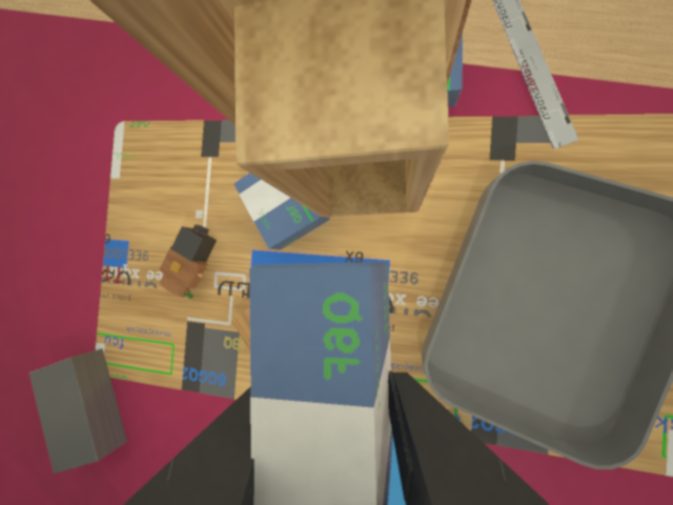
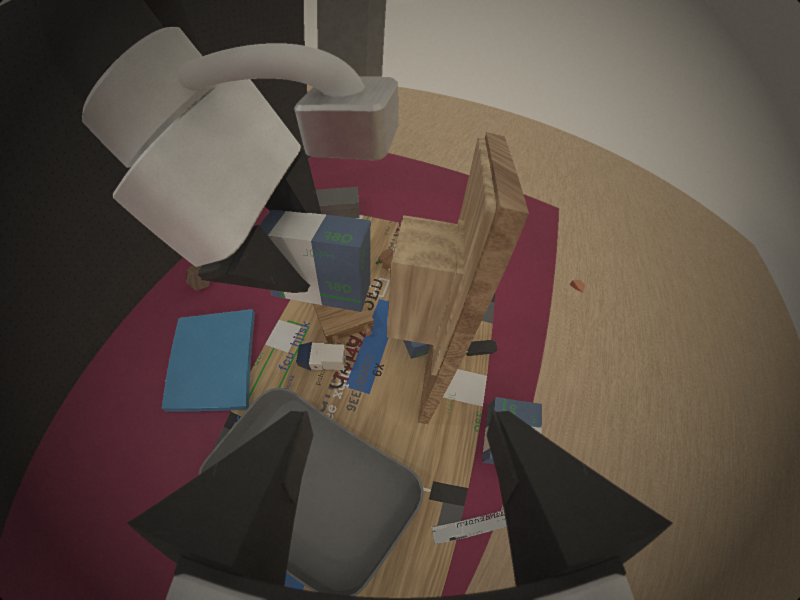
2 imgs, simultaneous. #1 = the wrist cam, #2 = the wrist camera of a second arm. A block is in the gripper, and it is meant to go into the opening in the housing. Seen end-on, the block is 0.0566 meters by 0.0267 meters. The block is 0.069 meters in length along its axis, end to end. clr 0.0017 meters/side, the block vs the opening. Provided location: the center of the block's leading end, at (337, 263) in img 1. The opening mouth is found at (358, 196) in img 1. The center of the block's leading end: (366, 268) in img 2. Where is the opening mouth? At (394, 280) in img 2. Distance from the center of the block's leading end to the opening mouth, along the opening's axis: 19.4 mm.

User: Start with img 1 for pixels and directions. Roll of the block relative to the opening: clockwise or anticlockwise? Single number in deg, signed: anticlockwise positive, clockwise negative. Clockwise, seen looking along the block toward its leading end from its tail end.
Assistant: +2
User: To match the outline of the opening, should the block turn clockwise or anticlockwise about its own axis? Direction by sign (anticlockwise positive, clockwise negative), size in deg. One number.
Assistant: -2
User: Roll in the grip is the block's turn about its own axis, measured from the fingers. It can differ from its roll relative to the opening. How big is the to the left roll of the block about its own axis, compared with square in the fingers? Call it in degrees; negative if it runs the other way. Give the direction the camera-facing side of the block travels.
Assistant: +13
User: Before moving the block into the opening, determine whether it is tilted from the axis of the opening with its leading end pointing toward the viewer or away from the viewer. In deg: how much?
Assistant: 0°
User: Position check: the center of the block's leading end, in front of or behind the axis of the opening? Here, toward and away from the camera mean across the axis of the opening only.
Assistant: Behind
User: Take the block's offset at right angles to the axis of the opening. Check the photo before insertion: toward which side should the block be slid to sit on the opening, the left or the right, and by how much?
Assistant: The right, 6.7 mm
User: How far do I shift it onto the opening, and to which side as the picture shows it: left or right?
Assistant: 6.7 mm to the right
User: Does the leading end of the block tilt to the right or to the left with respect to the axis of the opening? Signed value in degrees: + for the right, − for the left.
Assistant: 0
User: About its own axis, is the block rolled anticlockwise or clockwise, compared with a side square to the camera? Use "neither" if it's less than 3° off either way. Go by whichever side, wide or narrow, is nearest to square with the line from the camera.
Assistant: Anticlockwise
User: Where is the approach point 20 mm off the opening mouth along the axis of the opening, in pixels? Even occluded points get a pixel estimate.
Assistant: (359, 264)
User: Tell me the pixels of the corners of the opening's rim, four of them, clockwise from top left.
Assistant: (269, 170), (418, 158), (406, 210), (329, 214)
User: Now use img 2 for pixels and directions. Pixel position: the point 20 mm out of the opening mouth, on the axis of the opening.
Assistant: (362, 274)
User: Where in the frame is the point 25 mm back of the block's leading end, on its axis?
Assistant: (328, 262)
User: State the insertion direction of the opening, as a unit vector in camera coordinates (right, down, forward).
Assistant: [0.99, 0.17, -0.05]
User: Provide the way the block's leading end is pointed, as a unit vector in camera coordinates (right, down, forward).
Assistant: [0.99, 0.17, -0.05]
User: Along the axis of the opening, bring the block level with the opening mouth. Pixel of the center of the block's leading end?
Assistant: (396, 273)
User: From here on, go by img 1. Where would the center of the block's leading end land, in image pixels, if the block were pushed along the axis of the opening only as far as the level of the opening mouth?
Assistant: (335, 199)
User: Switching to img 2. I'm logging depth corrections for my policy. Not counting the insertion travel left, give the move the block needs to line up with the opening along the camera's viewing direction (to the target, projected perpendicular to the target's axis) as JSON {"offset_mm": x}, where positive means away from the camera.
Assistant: {"offset_mm": -5.6}
